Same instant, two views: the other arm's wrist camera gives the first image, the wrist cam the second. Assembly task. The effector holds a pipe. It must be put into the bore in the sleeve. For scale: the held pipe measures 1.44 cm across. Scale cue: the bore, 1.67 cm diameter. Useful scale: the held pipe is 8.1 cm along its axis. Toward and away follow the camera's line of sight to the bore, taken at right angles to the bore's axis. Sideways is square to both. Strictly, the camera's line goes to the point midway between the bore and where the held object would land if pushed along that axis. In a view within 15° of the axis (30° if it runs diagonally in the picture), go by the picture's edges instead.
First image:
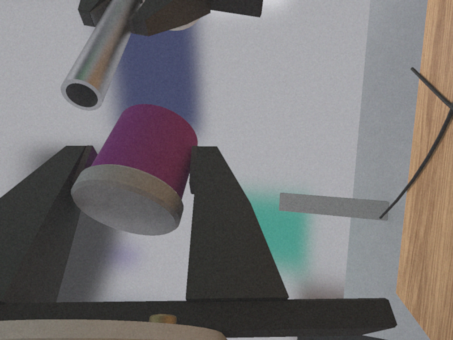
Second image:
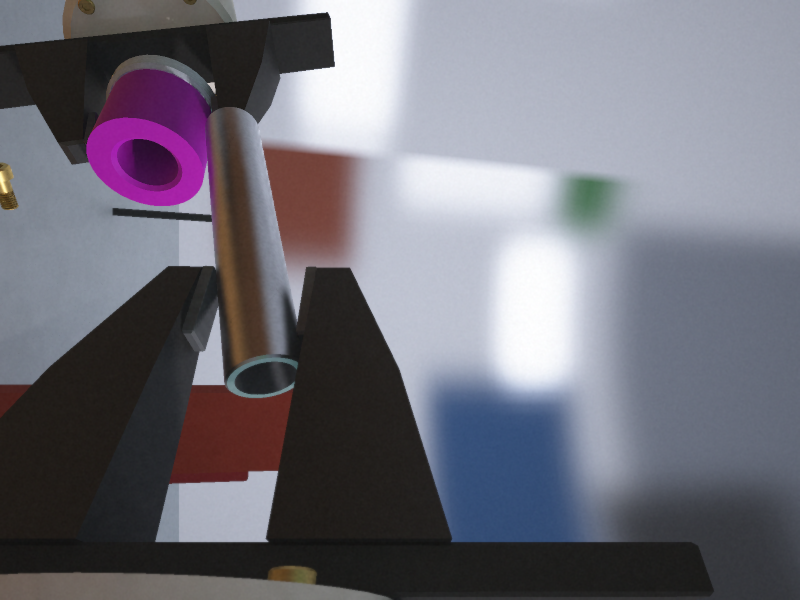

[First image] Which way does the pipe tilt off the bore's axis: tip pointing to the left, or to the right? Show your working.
Tip at (82, 95)
50 mm back along its center line: (114, 30)
If it were straight, that would be at (130, 31)
The difference has a component of 15.8 px to the left
At about 2.38 px/mm, that's 15.8 / 2.38 = 6.6 mm
Its rear end leans asin(6.6 / 50) = 8° that way, so its tip points to the right
Answer: right
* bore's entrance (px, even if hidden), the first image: (158, 135)
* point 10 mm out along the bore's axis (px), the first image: (166, 118)
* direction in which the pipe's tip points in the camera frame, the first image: [0.01, 0.80, -0.60]
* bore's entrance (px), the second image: (147, 165)
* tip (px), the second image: (232, 131)
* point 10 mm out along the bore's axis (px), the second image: (140, 186)
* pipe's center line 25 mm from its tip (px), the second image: (240, 186)
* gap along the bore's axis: 3.9 mm
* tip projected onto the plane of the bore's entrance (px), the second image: (233, 123)
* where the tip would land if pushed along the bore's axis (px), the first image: (77, 102)
